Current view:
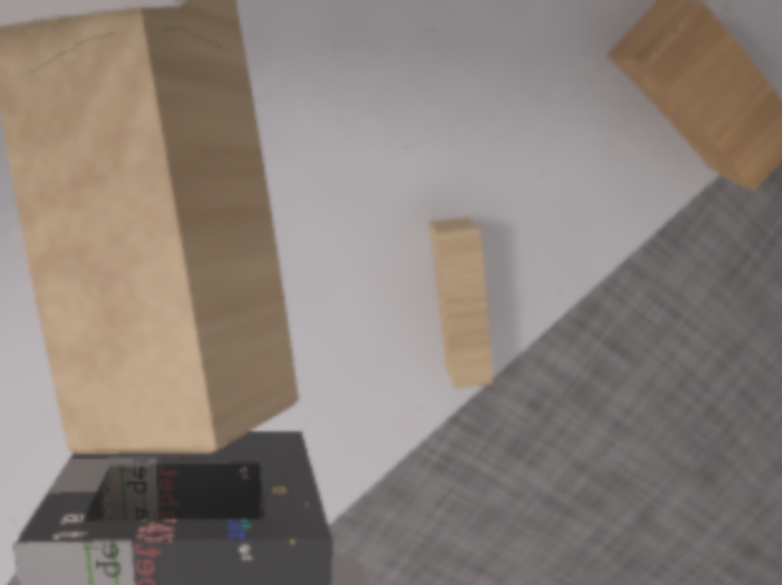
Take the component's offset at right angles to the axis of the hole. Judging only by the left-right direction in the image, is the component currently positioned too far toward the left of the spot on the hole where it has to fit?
No

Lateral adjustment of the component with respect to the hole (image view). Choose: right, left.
Left

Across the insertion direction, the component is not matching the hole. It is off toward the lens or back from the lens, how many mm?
Toward the lens, 4 mm.

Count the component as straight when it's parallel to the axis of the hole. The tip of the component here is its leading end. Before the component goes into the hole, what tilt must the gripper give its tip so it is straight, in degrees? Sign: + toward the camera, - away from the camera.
-2°

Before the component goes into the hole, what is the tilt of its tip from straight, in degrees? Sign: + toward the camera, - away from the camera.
+2°

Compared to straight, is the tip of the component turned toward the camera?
Yes

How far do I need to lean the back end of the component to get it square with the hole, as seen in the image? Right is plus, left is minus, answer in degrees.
8°

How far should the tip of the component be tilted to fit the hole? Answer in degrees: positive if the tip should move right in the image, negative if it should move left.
-8°

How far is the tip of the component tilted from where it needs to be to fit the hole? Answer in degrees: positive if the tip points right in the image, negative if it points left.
+8°
